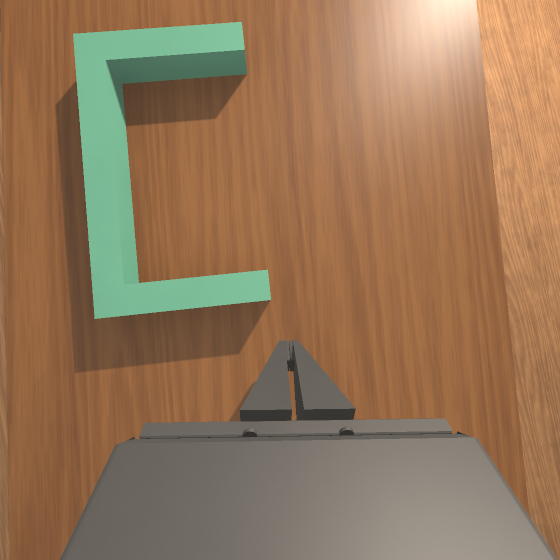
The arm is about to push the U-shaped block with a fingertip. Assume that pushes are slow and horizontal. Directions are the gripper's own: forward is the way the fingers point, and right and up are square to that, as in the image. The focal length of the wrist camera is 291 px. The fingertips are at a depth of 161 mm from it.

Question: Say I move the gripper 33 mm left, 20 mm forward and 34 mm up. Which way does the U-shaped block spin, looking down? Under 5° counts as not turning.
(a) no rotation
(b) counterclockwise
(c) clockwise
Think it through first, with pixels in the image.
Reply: The push goes from (288, 345) to (229, 274).
In the image, it goes mostly up.
The center of mass is at (149, 174).
The push's line passes through the center of mass.
Pushing up, through the center of mass, slides it with almost no turn.
Answer: a

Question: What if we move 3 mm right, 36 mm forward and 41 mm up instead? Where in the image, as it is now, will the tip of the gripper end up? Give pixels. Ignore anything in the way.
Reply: (293, 252)

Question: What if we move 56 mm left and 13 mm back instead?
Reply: (179, 363)

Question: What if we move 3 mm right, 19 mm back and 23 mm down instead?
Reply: (294, 403)

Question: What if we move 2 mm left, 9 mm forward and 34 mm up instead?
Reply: (285, 283)
